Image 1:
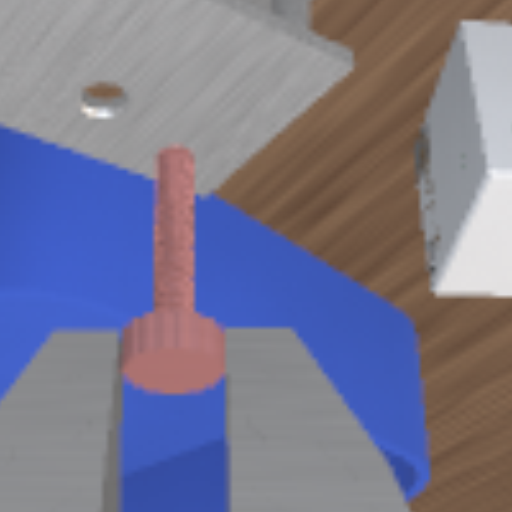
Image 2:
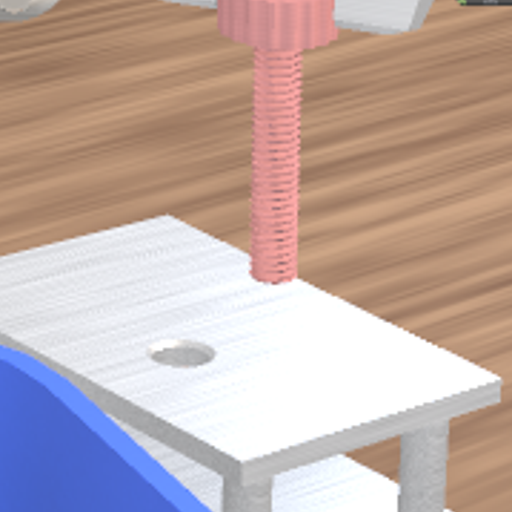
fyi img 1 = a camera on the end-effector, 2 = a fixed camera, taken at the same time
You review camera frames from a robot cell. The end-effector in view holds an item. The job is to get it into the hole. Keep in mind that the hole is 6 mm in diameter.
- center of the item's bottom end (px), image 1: (174, 156)
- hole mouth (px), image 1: (103, 100)
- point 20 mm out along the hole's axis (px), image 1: (98, 224)
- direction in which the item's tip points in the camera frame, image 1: [0.00, -0.89, 0.46]
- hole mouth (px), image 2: (181, 353)
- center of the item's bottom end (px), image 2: (273, 275)
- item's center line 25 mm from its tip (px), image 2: (278, 41)
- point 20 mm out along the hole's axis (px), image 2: (183, 171)
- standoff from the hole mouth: 10.0 mm
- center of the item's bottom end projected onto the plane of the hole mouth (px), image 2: (270, 365)
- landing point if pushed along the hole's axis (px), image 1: (174, 96)
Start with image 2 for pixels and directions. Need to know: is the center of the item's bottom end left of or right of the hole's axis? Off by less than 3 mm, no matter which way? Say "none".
right
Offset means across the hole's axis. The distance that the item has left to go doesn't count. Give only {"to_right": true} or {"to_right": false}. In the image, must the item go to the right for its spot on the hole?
{"to_right": false}
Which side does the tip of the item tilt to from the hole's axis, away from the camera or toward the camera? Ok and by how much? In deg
0°
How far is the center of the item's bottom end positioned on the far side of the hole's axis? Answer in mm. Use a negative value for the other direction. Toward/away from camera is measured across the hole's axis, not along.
-2.2
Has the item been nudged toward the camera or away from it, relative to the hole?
Toward it
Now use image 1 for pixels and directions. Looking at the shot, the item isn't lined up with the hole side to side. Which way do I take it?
Left
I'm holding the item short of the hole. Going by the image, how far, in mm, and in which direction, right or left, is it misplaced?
9.4 mm, right
